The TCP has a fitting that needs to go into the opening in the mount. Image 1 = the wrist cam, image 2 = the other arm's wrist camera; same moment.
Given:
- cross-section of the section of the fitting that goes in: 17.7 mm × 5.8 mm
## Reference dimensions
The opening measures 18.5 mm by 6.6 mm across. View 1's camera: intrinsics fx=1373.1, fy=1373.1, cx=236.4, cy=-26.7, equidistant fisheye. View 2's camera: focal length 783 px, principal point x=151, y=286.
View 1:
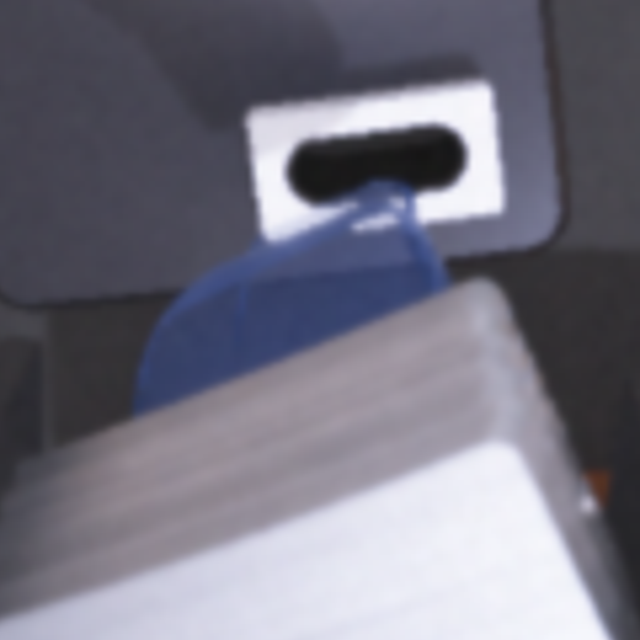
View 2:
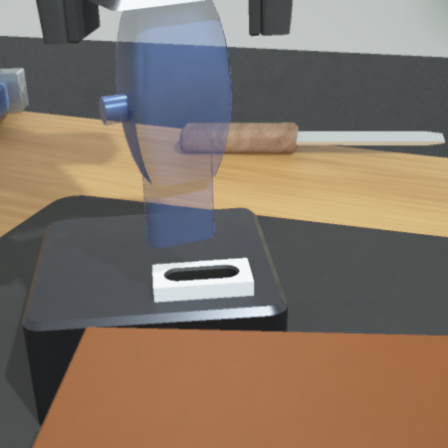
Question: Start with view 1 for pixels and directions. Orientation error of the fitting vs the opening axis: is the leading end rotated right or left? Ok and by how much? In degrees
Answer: 0°

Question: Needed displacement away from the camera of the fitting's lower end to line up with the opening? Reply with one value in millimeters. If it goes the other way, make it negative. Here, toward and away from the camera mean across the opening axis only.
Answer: -3

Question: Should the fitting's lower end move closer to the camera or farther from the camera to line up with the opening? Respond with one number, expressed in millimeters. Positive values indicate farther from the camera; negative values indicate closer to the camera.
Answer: -3

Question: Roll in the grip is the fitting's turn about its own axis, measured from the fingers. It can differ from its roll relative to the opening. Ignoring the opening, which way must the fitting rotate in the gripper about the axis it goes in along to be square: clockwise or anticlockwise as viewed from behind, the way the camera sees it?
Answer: clockwise

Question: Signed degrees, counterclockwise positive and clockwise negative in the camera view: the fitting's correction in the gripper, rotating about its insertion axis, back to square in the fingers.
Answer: -29°

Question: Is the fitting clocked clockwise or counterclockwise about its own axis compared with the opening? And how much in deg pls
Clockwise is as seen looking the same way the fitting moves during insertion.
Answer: counterclockwise, 18°

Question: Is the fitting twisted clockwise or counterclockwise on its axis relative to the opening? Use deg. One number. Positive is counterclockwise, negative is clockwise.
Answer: 18
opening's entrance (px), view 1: x=376, y=165
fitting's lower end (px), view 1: x=333, y=229
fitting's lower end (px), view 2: x=181, y=239
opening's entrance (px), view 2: x=201, y=272
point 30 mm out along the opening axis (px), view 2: x=196, y=163
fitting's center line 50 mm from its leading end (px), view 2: x=170, y=35
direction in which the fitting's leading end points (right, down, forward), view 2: [0.07, 0.88, 0.46]
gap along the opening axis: 11 mm
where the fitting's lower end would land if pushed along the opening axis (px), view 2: x=183, y=278
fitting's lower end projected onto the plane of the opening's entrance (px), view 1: x=334, y=194

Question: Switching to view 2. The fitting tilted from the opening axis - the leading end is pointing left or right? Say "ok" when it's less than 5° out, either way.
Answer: ok
